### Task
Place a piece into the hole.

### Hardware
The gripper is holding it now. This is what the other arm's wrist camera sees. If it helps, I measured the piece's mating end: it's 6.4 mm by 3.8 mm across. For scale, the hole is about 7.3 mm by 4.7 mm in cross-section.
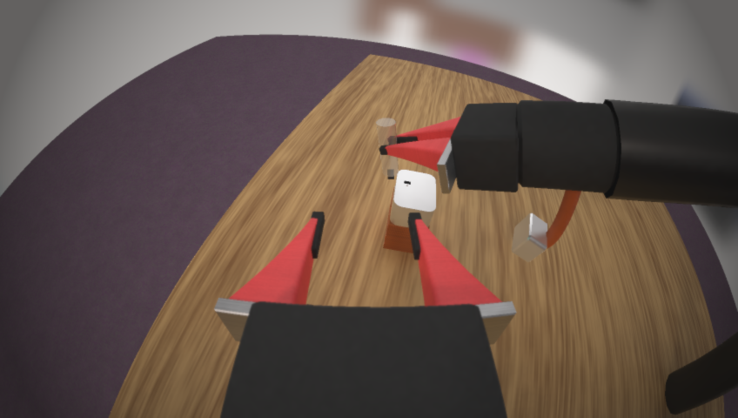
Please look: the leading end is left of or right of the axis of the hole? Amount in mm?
left, 17.7 mm
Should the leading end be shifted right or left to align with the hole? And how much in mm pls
right, 17.7 mm
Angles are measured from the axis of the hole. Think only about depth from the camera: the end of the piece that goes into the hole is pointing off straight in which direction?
Away from the camera
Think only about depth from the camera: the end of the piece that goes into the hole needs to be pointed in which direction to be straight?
Toward the camera
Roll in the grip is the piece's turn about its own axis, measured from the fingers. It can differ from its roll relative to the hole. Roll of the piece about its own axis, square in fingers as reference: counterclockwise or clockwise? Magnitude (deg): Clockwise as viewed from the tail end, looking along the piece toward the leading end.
Can't tell exactly from this view: somewhere between 5° clockwise and 54° counterclockwise. A closer look or another angle would help.
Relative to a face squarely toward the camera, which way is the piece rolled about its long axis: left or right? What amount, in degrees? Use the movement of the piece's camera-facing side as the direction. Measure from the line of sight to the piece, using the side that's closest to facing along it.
Unclear from this view: somewhere between 47° left and 11° right. A closer look or another angle would help.
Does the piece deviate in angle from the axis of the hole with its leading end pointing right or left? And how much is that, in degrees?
right, 8°
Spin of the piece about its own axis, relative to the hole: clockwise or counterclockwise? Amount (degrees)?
Unclear from this view: probably between 21° clockwise and 38° counterclockwise. I'd look again from closer, or from another side.
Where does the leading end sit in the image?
(391, 178)
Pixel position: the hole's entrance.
(407, 182)
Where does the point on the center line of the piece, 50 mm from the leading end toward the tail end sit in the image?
(388, 146)
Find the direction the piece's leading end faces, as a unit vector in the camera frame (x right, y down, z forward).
[0.12, 0.47, 0.87]
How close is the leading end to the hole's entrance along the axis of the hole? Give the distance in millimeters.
1.2 mm
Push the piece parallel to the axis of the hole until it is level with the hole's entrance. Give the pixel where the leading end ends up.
(390, 178)
